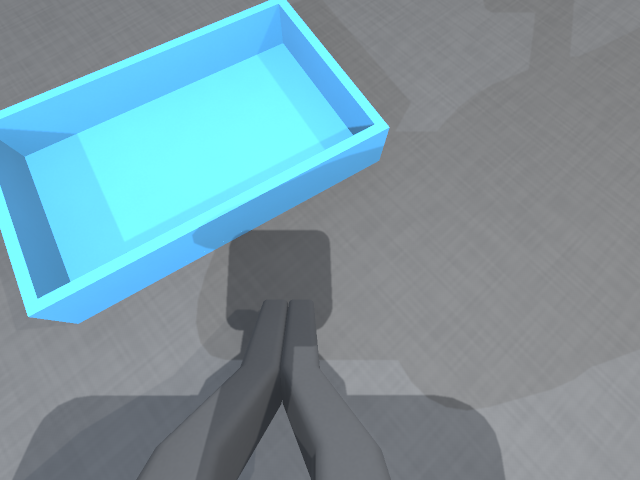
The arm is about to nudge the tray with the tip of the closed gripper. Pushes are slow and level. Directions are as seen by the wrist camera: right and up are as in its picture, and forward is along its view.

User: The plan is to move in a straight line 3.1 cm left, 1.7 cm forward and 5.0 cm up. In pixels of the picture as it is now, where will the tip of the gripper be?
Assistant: [215, 183]

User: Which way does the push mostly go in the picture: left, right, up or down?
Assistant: up

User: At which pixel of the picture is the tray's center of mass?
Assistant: [193, 149]

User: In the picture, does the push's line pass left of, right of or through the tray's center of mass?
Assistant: Through it

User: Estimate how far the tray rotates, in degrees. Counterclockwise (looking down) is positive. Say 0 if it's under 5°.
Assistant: 0
